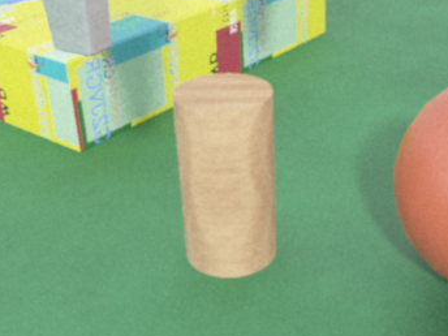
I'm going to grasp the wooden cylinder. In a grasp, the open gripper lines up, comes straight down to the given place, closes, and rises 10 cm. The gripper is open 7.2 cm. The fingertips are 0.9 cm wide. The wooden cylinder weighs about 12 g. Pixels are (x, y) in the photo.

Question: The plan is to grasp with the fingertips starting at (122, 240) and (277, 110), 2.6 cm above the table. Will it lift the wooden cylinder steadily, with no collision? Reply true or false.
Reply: true
